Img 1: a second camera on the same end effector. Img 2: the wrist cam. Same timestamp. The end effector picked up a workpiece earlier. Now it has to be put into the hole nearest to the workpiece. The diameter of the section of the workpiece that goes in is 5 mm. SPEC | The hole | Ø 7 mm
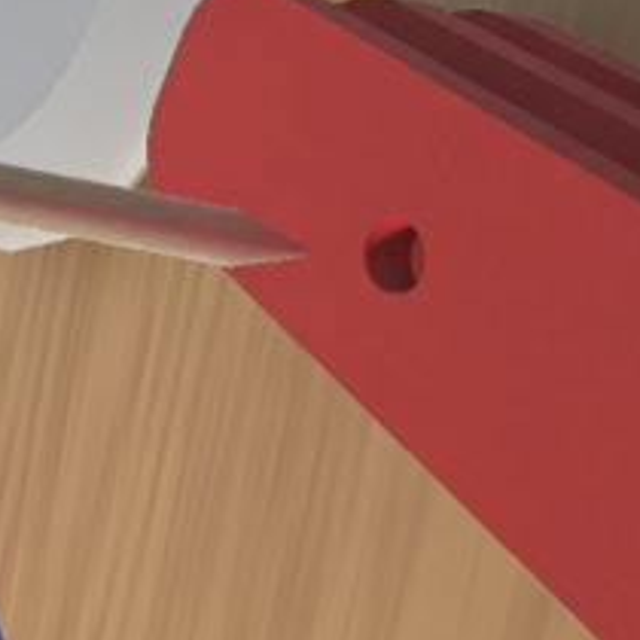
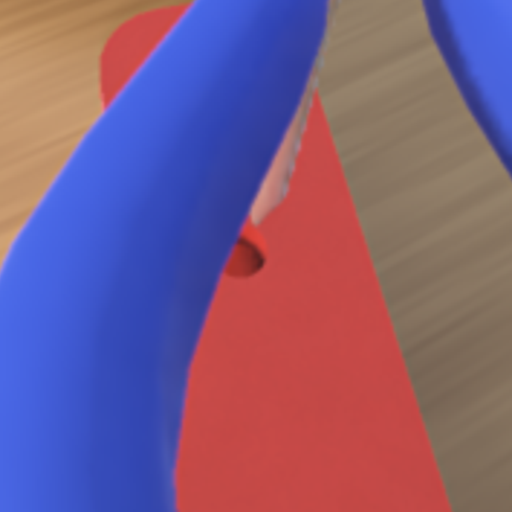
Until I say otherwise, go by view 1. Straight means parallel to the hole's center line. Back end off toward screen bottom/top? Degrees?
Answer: Toward screen top, 3.7°

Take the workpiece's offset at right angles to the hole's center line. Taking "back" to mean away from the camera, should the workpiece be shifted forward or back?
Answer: back

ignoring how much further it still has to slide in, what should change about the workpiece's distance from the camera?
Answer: make it farther

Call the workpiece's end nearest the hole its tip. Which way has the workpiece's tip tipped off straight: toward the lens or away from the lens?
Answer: Away from the lens, by 3.6°.

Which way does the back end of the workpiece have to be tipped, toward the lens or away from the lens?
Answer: Away from the lens
